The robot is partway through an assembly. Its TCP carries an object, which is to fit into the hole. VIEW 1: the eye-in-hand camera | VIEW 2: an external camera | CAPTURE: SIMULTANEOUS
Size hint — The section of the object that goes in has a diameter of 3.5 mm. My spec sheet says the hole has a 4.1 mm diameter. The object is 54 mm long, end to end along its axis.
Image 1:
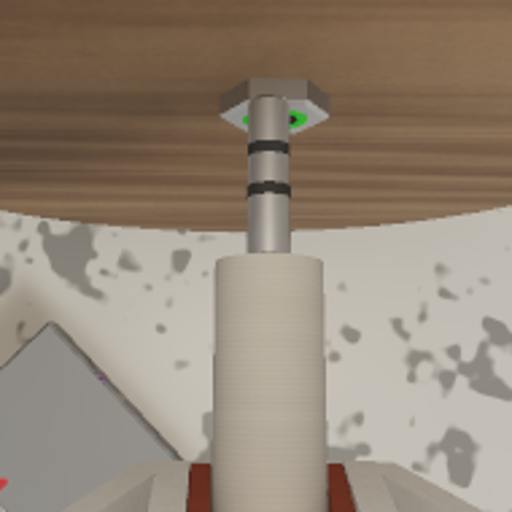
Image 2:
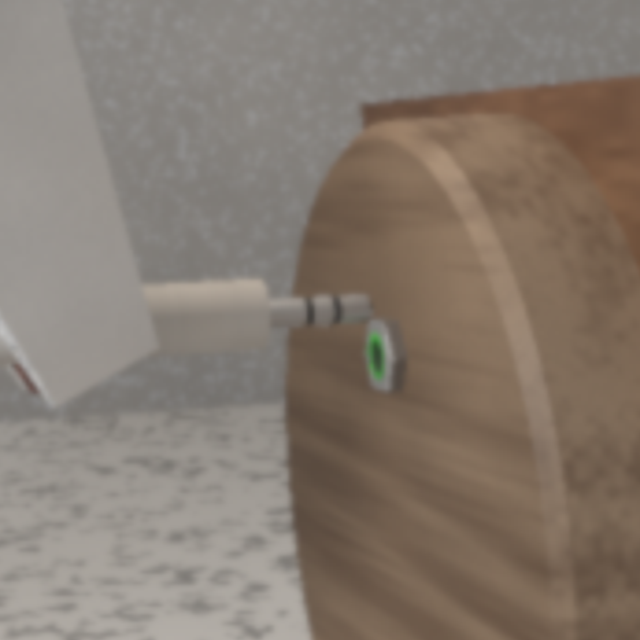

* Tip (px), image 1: [268, 99]
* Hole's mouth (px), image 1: [275, 119]
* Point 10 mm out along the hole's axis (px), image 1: [276, 226]
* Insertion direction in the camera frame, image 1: [0.01, -0.97, 0.23]
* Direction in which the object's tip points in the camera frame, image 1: [0.01, -0.97, 0.26]
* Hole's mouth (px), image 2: [376, 356]
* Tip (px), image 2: [370, 308]
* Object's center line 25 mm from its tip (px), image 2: [173, 319]
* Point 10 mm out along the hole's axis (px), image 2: [299, 363]
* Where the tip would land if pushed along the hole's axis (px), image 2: [371, 308]
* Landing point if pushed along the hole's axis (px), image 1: [268, 97]
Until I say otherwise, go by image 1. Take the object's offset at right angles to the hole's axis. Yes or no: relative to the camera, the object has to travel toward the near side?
No
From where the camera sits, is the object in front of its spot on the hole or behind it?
in front
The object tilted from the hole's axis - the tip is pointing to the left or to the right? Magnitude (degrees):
0 degrees
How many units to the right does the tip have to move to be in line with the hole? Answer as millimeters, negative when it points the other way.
1
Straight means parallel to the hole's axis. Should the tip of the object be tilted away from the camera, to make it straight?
No
